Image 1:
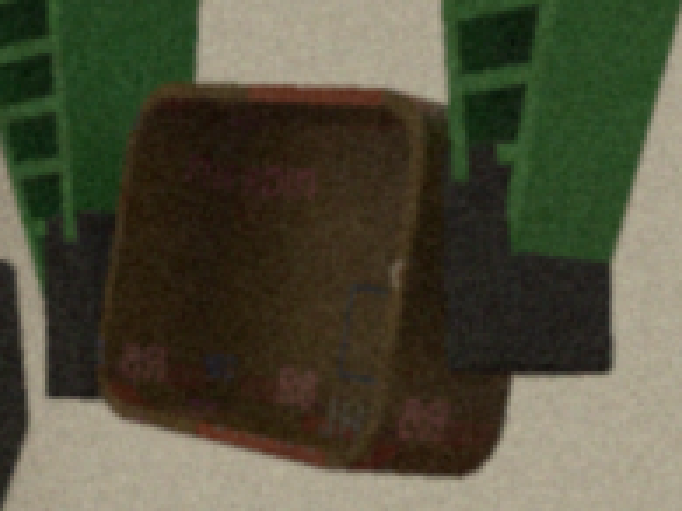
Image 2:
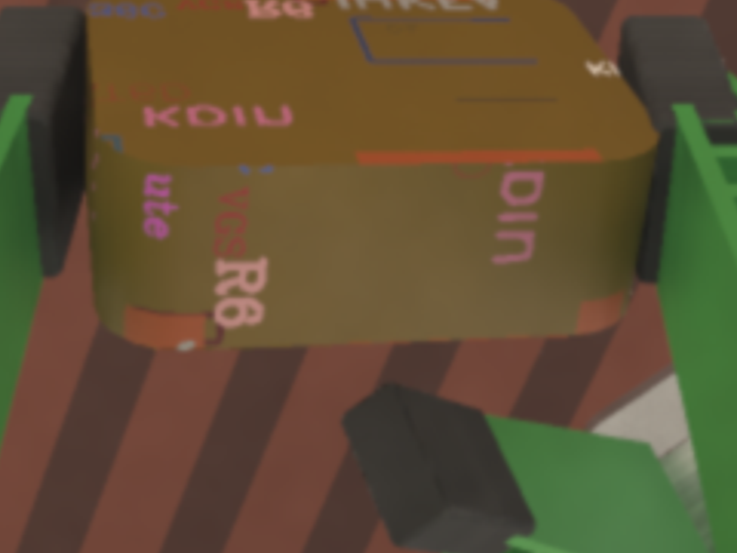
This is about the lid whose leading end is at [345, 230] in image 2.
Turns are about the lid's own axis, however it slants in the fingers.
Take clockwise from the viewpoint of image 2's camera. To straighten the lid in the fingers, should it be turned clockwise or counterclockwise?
clockwise
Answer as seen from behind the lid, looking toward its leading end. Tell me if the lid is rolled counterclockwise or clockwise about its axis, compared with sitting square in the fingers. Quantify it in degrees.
counterclockwise, 11°
